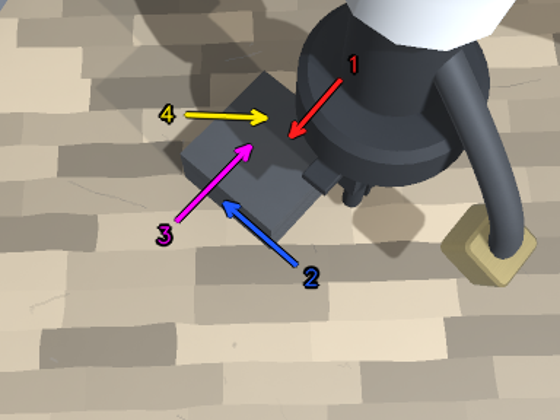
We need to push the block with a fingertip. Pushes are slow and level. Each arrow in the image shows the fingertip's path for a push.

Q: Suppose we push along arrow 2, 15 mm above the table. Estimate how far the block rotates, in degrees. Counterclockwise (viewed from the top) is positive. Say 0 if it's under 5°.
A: -33
